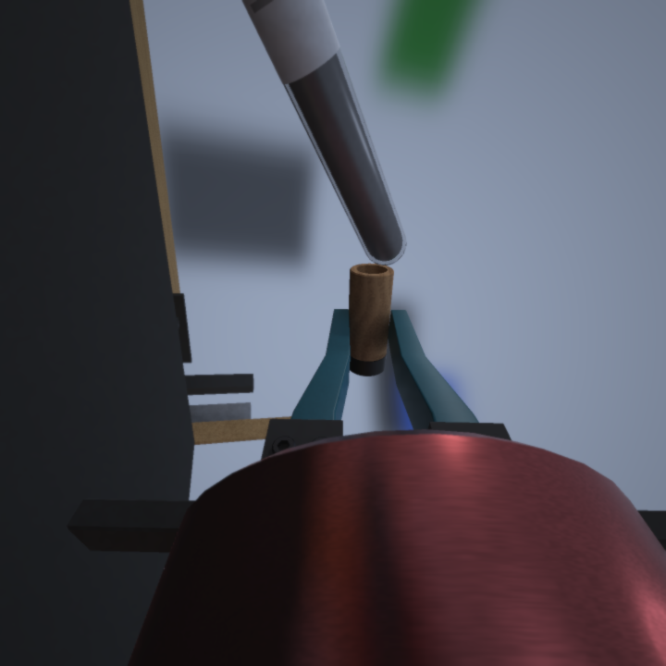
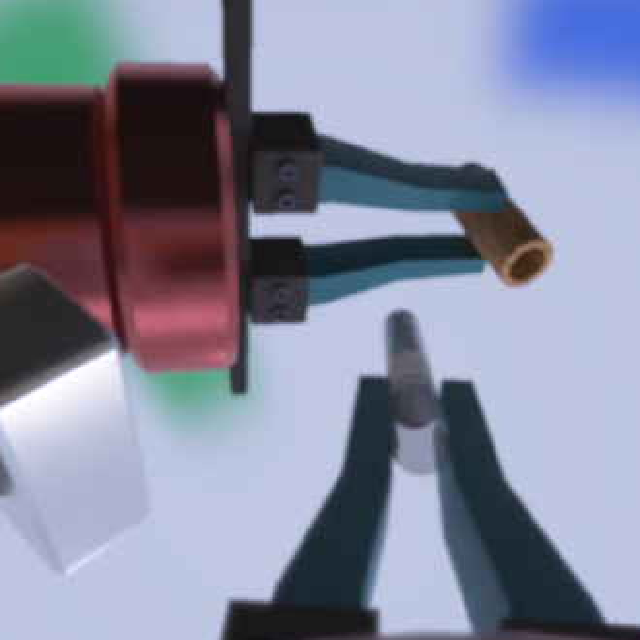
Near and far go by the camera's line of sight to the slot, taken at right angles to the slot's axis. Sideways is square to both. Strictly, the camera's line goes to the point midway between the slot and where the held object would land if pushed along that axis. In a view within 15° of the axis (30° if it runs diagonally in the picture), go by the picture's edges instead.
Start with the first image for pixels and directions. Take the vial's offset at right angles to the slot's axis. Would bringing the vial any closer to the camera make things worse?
Yes

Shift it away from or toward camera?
Away

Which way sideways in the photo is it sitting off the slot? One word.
right

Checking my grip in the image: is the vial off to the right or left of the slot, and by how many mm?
Right, 5 mm

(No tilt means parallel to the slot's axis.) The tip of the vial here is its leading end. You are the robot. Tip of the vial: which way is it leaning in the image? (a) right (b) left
a

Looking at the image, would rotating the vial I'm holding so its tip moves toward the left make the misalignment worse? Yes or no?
No

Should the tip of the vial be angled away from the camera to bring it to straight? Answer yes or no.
no
